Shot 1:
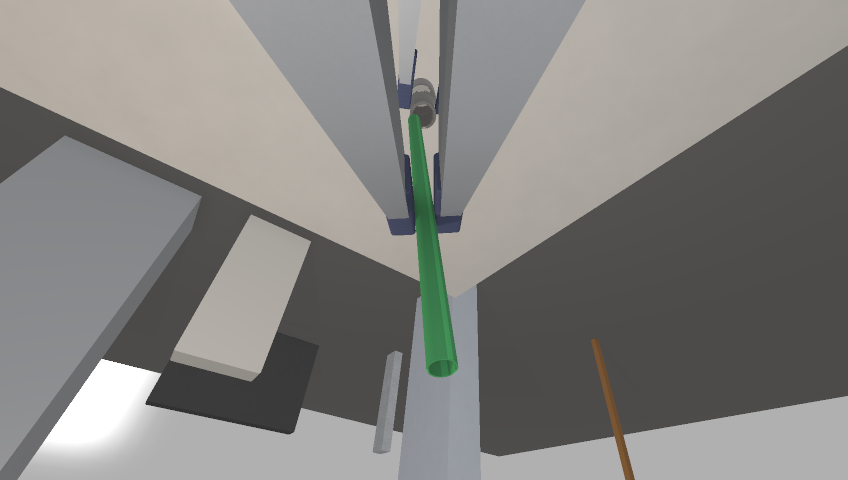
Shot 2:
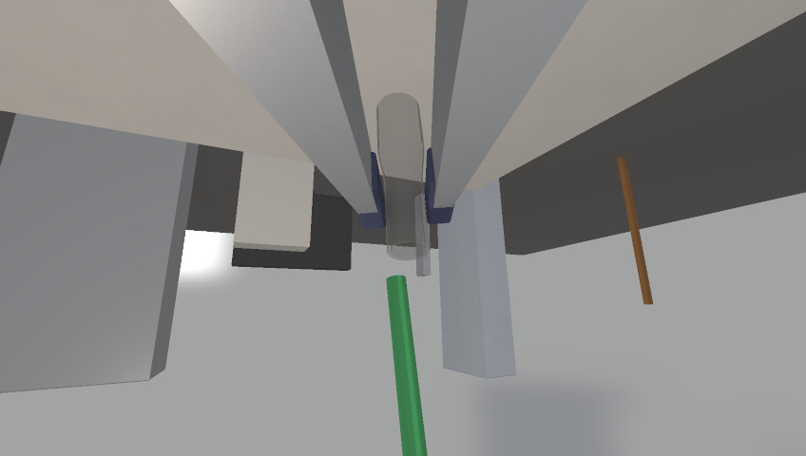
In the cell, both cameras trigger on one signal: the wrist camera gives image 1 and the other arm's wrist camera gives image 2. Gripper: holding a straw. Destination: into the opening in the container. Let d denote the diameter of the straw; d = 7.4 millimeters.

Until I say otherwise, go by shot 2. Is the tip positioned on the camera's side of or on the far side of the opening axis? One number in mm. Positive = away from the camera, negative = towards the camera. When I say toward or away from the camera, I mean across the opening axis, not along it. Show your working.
Shot 2: tip at (395, 278), opening at (408, 250)
Shot 1: tip at (414, 120), opening at (423, 115)
Let g be the gap along the axis, d the offset away from shot 2's camera, and s the offset to the right in shot 2
s ≈ -5.5 mm
In shot 2 it looks 9.9 mm out along the axis: 0.88 g + 0.47 d + 0.01 s = 9.9
In shot 1 it looks 2.2 mm out along the axis: 0.22 g + 0.94 d + 0.25 s = 2.2
Solving: g = 10.6 mm, d = 1.3 mm
Answer: 1.3

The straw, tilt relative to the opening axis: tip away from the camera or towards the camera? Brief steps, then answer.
If it were straight, the straw would be seen about 67° from end-on
It's seen about 71° from end-on
Its tail end leans 71 - 67 = 4° away from the camera, so its tip points towards the camera
Answer: towards

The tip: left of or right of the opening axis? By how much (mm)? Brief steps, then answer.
Tip at (395, 278), opening at (408, 250)
Gap along the axis ≈ 10.6 mm
Pushed straight in, it lands at (394, 253)
Its miss has a component of 14.2 px left
Scale that way ≈ 2.57 px/mm
Offset = 14.2 / 2.57 = 5.5 mm
Answer: left, 5.5 mm

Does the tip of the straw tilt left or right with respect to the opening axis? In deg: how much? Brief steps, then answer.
Tip at (395, 278)
30 mm back along its center line: (405, 363)
If it were straight, that would be at (400, 363)
The difference has a component of 4.7 px right
At about 3.03 px/mm, that's 4.7 / 3.03 = 1.6 mm
Its tail end leans asin(1.6 / 30) = 3° that way, so its tip points left
Answer: left, 3°
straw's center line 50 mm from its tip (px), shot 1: (417, 153)
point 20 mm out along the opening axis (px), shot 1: (423, 123)
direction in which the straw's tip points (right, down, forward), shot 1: [-0.08, -0.60, 0.79]
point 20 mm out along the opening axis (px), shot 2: (412, 300)
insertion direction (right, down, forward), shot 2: [-0.07, -0.85, 0.52]
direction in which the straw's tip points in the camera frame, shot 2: [-0.12, -0.88, 0.45]
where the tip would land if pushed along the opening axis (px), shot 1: (414, 116)
